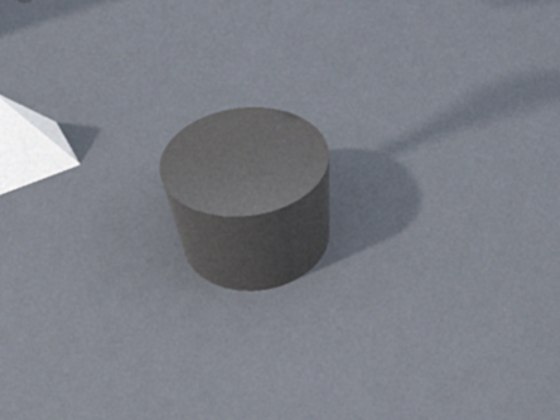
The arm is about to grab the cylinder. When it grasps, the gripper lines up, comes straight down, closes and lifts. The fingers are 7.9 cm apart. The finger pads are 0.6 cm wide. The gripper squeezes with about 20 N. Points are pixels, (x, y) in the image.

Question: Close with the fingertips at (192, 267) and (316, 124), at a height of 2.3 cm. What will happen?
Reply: It's held firmly, and lifts cleanly.
